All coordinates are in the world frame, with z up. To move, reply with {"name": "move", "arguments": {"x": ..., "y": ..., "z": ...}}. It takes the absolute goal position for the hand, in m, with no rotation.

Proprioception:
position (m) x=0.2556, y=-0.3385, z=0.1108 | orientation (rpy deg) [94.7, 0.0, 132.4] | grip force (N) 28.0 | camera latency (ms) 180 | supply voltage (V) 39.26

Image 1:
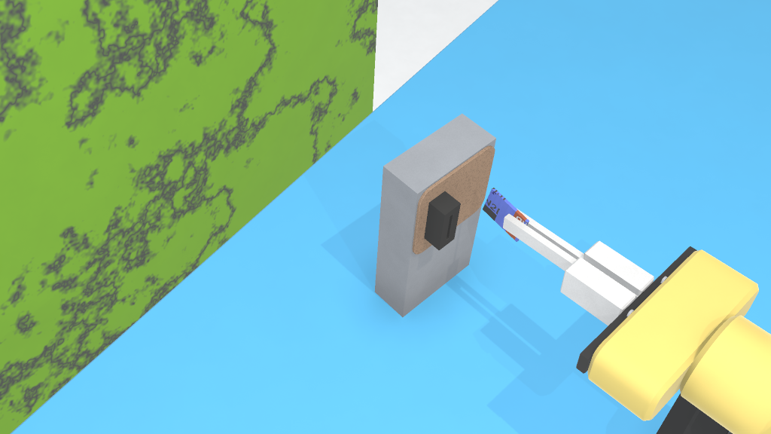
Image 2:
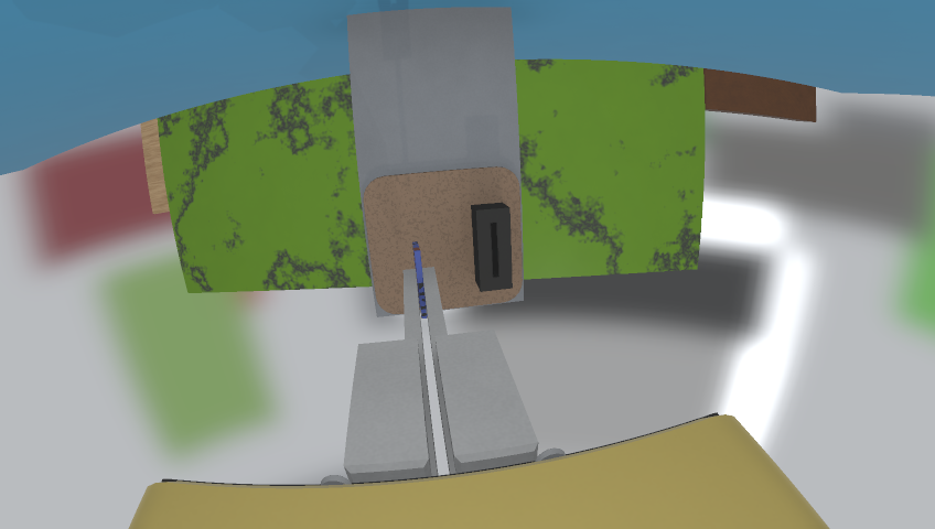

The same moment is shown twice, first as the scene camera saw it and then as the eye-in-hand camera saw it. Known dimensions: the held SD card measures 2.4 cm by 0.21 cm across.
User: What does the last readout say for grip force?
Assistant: 28.0 N
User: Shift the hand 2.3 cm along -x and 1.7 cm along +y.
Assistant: {"name": "move", "arguments": {"x": 0.2326, "y": -0.3215, "z": 0.1108}}
